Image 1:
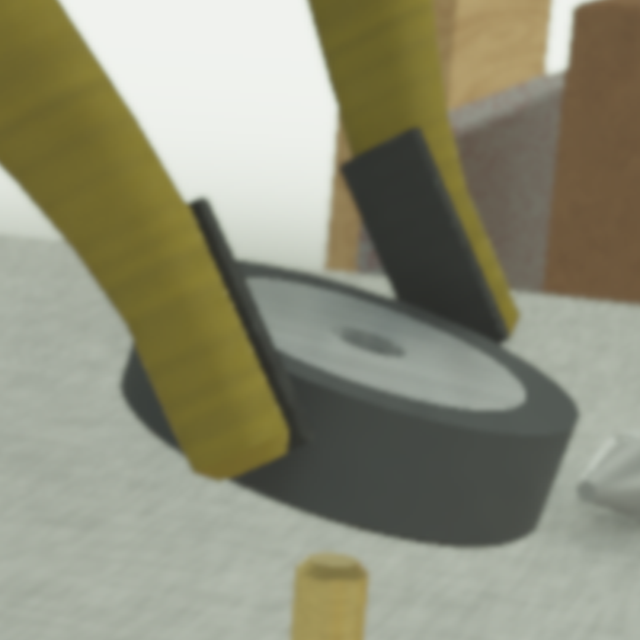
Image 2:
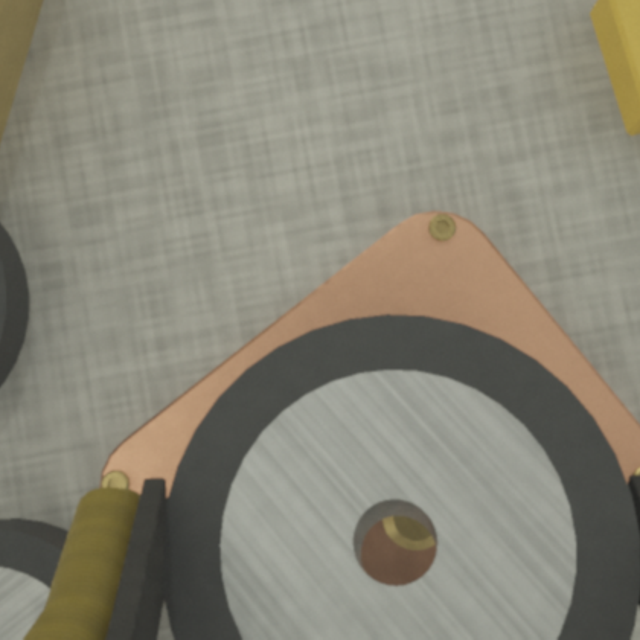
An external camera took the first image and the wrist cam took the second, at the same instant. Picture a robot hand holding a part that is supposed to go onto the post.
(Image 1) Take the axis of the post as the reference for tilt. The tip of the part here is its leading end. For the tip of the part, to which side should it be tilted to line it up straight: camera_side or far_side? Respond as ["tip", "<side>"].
["tip", "camera_side"]
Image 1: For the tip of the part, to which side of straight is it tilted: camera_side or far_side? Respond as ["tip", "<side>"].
["tip", "far_side"]
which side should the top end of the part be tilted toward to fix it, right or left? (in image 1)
left
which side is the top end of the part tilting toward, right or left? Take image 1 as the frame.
right
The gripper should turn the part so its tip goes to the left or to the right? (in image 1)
So the tip goes to the right.
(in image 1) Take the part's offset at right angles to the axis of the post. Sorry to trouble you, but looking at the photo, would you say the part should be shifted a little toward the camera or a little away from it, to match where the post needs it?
toward
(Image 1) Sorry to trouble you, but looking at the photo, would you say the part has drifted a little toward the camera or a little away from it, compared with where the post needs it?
away
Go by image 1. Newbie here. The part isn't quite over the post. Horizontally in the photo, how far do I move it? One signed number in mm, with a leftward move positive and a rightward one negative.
-1.4 mm
